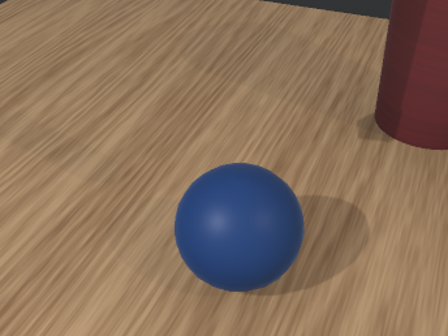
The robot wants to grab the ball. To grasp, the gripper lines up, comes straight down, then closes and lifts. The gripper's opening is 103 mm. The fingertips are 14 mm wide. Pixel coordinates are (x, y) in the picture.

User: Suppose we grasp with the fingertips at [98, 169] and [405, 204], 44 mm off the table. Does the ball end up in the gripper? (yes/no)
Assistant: no
